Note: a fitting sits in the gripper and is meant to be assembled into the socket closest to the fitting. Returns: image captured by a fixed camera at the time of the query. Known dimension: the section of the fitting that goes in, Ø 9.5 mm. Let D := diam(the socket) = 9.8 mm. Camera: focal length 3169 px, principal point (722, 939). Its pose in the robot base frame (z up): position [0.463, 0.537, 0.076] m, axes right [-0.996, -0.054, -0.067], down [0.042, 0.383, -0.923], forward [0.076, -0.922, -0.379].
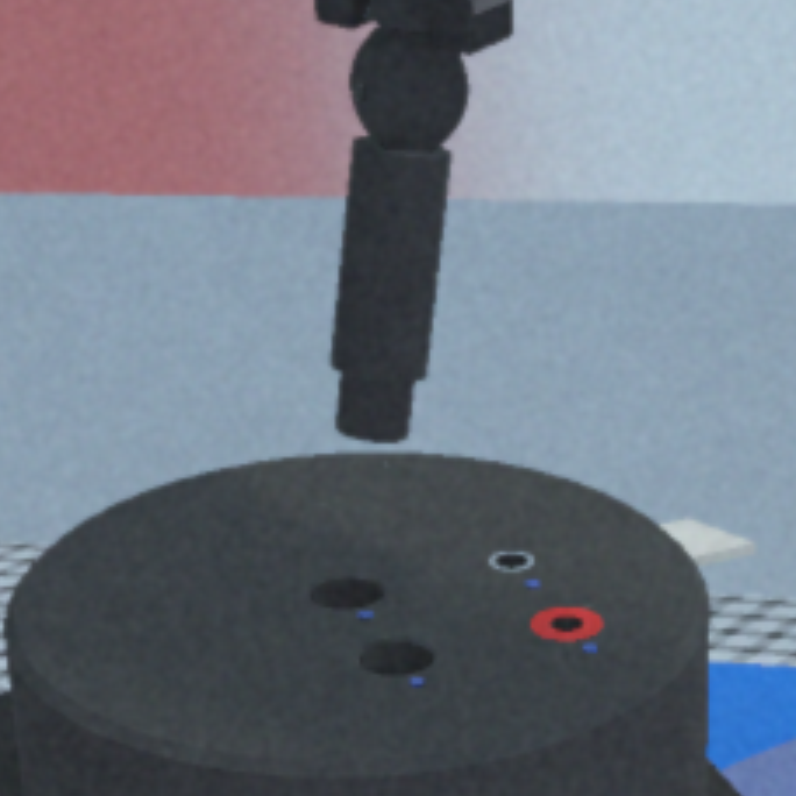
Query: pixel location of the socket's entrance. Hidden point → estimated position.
(396, 656)

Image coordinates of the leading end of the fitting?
(371, 433)

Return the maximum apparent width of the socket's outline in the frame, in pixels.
75

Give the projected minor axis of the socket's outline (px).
35

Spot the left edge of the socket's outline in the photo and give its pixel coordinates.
(358, 657)

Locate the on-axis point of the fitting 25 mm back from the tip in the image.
(392, 237)

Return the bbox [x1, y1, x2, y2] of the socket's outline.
[358, 639, 433, 673]

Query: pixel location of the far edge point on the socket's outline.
(395, 639)

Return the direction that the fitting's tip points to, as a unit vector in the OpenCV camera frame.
[-0.15, 0.91, 0.39]

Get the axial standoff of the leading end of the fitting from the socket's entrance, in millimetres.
30

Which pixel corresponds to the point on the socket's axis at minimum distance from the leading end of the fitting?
(386, 443)

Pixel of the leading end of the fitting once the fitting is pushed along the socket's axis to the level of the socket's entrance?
(381, 644)

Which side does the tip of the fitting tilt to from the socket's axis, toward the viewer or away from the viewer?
toward

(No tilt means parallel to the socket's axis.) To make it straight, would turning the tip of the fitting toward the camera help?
No

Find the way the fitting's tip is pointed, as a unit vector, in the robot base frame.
[0.21, 0.00, -0.98]

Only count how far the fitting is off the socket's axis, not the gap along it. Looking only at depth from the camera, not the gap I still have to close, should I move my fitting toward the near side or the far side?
Toward the near side.

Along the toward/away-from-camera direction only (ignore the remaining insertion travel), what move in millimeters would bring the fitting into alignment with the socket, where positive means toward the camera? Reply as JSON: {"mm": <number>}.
{"mm": 3}

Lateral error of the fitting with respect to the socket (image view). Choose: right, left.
Left

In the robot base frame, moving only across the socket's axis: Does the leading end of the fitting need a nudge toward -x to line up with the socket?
yes

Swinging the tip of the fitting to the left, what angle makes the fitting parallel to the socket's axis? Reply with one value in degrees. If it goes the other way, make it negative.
-9

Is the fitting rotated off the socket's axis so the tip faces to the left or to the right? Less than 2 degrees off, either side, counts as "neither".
left
